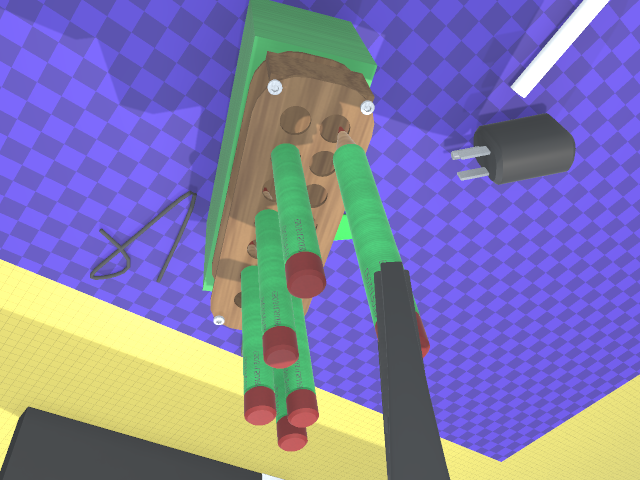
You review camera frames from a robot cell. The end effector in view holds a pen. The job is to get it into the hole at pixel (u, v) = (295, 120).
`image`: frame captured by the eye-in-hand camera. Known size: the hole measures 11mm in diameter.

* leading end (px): (340, 127)
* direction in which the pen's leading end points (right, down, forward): [-0.12, -0.66, 0.74]
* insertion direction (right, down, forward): [-0.13, -0.61, 0.78]
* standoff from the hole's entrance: 7.9 mm
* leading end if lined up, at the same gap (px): (297, 131)
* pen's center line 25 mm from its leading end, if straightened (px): (353, 165)
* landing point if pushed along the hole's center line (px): (336, 117)

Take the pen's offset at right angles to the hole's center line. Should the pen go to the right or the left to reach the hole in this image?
The left

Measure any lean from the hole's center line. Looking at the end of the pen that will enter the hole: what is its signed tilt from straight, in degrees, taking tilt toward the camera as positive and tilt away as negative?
4°

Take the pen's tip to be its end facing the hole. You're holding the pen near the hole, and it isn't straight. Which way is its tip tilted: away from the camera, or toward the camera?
toward
